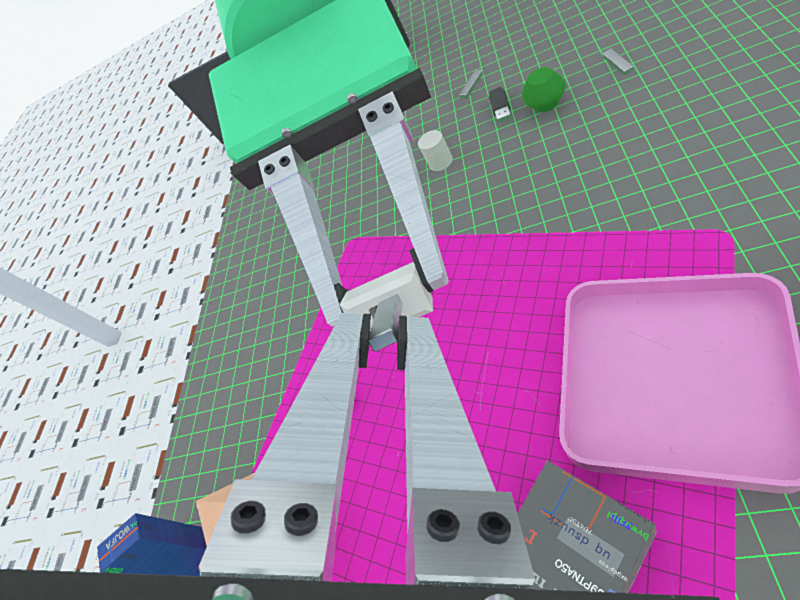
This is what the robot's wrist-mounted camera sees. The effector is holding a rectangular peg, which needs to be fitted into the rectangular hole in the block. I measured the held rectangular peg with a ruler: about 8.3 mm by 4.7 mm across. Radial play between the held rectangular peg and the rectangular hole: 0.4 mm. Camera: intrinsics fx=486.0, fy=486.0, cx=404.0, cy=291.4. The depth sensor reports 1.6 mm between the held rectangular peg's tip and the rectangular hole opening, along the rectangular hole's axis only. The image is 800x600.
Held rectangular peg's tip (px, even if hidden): (390, 303)
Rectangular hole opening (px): (382, 311)
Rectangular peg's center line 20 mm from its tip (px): (386, 322)
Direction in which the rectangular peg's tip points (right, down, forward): [0.04, -0.29, 0.96]
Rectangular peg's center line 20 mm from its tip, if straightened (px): (386, 322)
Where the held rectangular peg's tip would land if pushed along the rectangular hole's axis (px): (391, 302)
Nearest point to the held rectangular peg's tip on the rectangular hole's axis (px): (381, 312)

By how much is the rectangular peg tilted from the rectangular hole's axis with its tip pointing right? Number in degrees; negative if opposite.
0

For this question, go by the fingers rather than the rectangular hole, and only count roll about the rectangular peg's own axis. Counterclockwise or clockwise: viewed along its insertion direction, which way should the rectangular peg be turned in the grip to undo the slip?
It should be turned clockwise in the grip.

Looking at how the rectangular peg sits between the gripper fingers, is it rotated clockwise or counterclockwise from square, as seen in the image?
Counterclockwise

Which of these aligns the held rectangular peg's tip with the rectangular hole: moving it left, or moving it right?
Left

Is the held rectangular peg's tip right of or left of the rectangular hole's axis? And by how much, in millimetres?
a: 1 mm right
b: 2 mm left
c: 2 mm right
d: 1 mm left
c

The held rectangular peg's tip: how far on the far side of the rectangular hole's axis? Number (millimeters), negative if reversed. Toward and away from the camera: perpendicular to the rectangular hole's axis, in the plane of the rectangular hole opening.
-4

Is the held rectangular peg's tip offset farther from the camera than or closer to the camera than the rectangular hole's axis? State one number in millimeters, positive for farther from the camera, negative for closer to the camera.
-4
